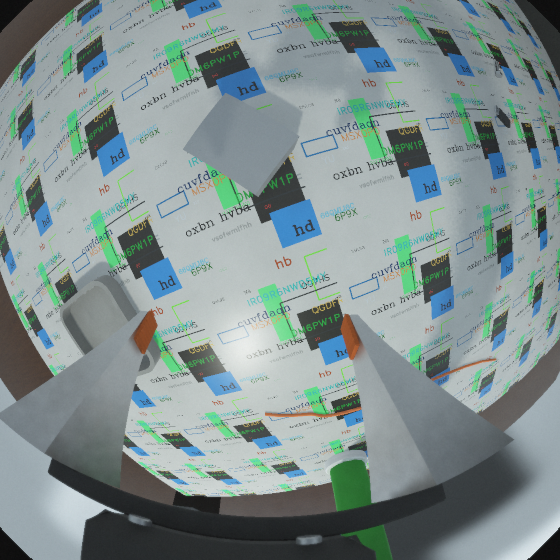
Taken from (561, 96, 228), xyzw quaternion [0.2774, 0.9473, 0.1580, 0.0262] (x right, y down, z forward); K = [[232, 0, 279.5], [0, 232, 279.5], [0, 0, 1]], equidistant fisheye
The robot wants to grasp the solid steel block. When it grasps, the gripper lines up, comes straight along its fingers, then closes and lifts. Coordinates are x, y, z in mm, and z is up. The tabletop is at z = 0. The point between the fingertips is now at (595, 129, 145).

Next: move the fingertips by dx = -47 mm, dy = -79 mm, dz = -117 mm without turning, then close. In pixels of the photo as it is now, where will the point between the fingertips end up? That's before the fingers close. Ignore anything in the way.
(254, 152)

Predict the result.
A finger hits the solid steel block on the way in.

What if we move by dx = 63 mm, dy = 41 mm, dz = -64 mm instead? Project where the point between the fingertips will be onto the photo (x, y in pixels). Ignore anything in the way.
(219, 357)

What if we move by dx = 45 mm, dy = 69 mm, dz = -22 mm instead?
(255, 411)

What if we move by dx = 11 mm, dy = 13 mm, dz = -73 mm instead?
(253, 294)

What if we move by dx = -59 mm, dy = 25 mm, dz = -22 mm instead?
(374, 277)

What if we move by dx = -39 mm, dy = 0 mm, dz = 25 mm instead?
(351, 296)

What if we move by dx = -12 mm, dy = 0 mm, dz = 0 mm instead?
(269, 307)

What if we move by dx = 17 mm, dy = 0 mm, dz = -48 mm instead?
(231, 297)

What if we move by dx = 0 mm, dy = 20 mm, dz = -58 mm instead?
(270, 301)
